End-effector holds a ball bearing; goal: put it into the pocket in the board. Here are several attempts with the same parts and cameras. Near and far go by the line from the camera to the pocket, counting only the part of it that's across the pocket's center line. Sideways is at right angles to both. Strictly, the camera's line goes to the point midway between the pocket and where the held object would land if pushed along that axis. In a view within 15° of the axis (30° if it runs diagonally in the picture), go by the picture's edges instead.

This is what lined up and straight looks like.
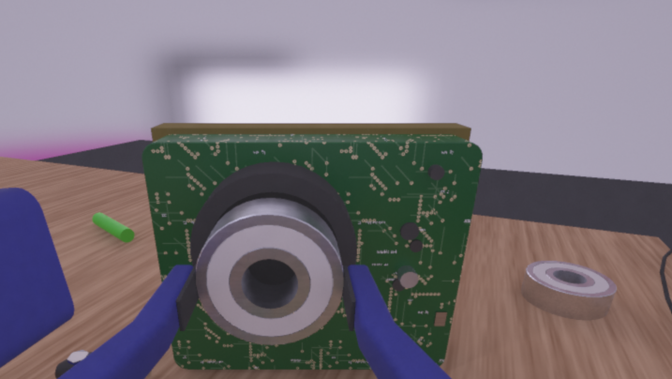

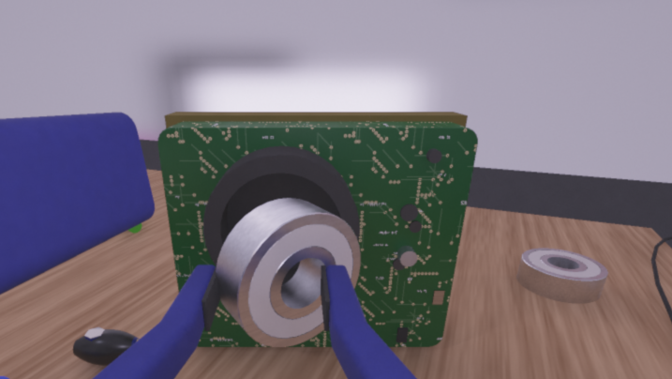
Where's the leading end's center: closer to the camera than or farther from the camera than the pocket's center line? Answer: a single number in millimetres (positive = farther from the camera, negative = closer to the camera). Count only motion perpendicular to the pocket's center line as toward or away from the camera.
3.1
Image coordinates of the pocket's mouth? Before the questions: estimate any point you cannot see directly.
(281, 233)

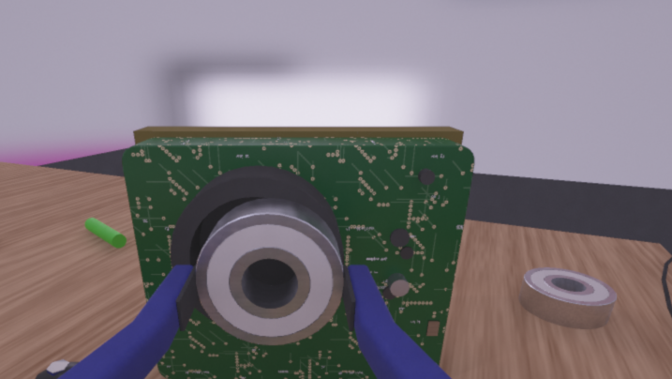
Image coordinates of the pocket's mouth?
(257, 262)

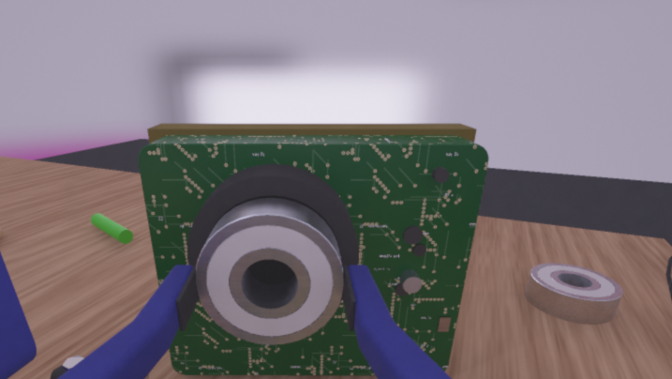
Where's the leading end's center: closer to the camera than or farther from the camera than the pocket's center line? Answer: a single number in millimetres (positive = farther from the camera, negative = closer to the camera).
0.0
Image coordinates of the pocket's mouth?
(273, 260)

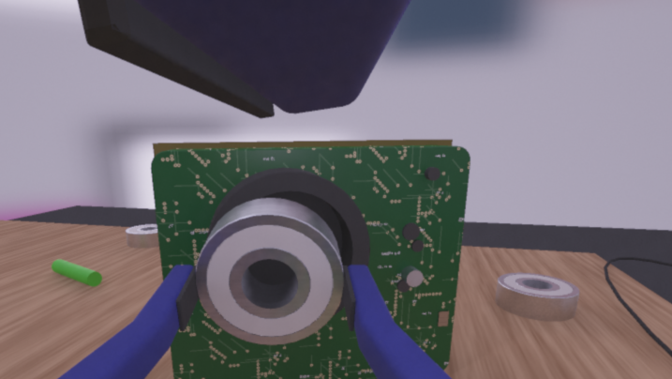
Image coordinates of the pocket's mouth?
(290, 255)

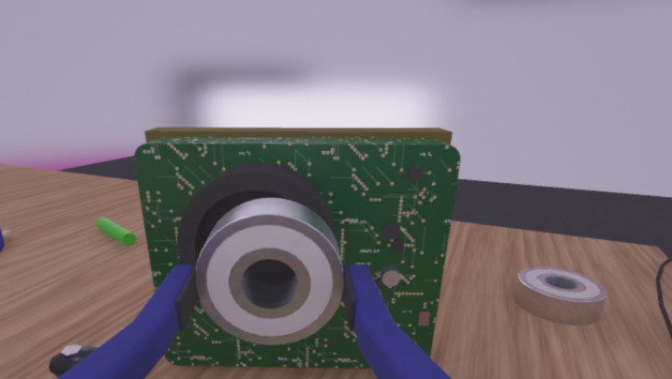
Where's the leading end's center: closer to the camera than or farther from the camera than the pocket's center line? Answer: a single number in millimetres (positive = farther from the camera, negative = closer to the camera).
-2.4
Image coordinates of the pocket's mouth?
(256, 251)

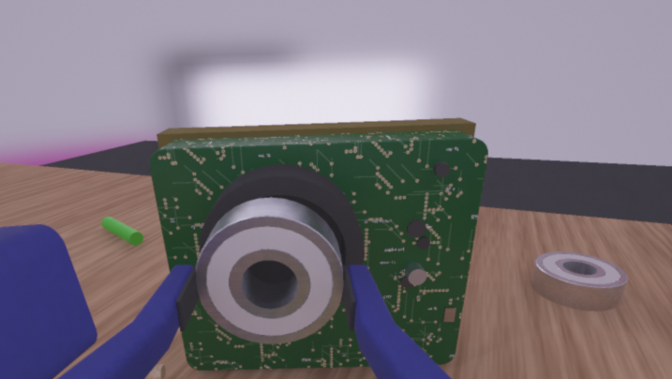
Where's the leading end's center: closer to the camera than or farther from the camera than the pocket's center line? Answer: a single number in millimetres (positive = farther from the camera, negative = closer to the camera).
-1.3
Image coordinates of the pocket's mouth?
(281, 257)

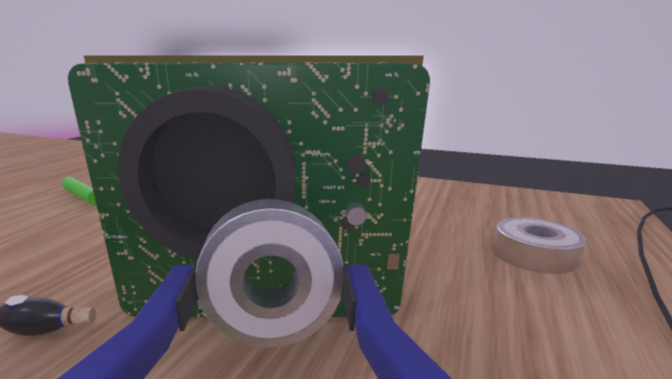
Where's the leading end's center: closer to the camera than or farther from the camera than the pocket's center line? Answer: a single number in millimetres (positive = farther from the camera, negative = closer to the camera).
16.2
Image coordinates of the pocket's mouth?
(207, 184)
